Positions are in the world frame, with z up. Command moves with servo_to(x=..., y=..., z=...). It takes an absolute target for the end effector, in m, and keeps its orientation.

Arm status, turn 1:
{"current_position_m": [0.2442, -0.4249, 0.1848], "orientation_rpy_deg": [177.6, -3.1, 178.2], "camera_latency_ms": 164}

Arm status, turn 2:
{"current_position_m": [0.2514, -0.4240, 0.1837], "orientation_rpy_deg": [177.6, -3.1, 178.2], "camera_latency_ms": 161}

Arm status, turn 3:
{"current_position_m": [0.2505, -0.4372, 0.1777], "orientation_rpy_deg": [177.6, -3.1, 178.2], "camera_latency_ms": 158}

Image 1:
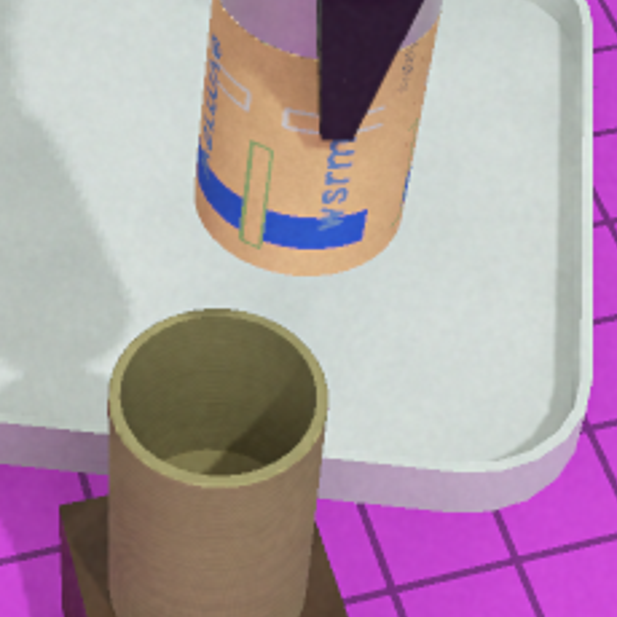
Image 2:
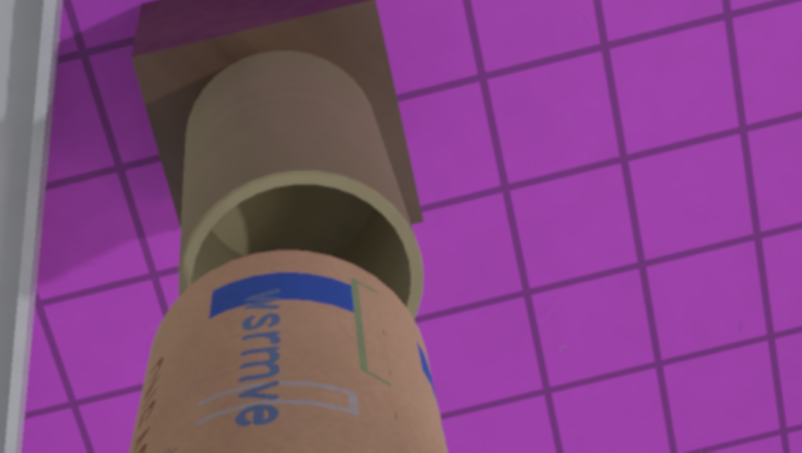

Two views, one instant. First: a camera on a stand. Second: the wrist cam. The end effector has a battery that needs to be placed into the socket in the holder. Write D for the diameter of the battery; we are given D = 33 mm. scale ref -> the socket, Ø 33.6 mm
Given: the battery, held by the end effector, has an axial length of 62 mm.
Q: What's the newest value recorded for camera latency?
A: 158 ms
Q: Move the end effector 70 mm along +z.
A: servo_to(x=0.2505, y=-0.4372, z=0.2477)
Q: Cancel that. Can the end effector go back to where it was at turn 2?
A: servo_to(x=0.2514, y=-0.4240, z=0.1837)
